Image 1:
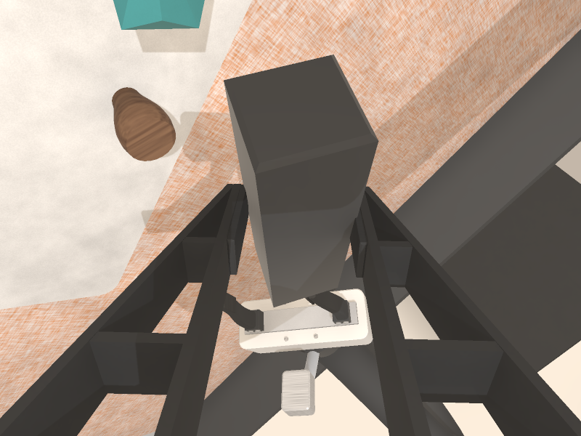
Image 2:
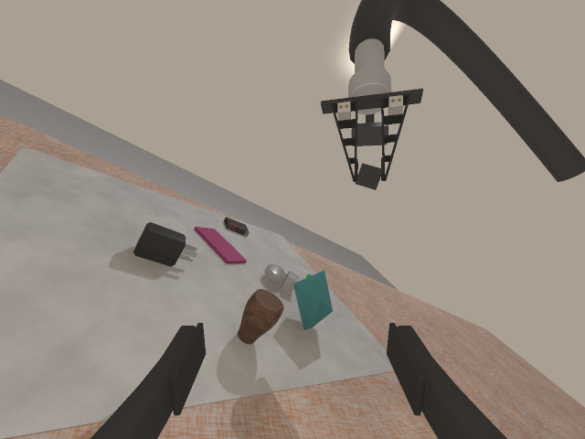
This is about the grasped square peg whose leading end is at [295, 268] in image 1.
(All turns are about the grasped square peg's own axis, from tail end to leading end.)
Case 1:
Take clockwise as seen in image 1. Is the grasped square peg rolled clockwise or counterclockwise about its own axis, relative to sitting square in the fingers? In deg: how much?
Counterclockwise, 19 degrees

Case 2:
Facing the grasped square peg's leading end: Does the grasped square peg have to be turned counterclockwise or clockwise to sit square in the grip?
Counterclockwise
